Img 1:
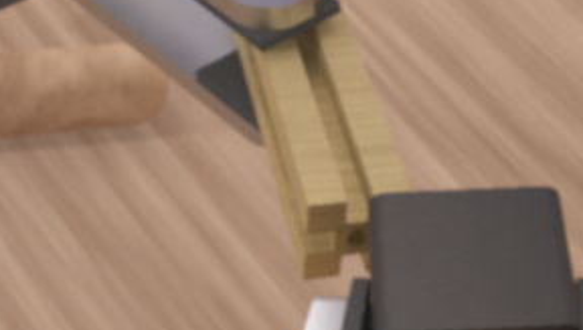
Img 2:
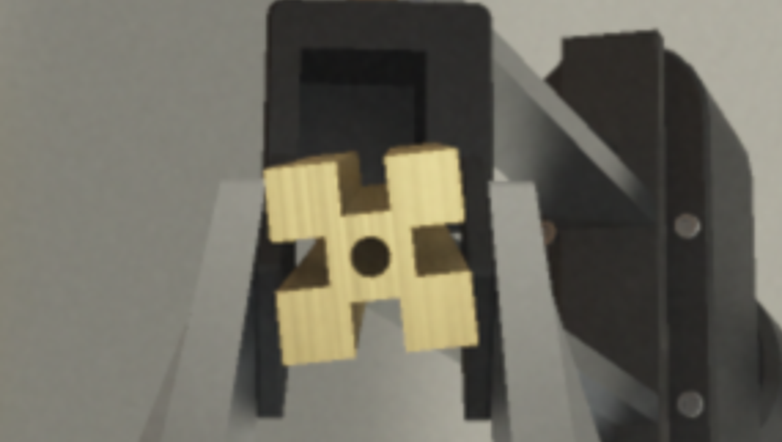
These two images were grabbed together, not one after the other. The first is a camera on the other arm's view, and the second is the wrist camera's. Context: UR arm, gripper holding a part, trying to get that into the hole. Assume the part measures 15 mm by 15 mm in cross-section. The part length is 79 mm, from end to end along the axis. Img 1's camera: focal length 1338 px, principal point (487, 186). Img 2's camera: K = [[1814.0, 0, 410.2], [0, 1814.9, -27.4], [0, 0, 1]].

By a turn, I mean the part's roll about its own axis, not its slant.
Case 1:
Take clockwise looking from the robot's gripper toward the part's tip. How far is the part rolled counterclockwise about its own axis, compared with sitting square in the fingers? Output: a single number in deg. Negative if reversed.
7

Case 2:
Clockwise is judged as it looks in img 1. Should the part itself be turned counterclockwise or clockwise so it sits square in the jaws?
Counterclockwise

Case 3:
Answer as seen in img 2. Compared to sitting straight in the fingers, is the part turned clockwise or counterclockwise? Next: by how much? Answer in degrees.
Counterclockwise, 7°

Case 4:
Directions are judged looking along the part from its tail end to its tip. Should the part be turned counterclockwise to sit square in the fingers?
No
